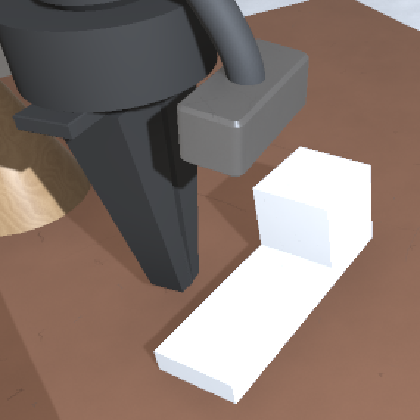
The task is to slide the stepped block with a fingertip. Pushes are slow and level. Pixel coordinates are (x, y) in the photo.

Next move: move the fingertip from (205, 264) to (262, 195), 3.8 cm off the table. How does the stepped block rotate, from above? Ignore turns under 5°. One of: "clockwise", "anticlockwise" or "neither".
clockwise
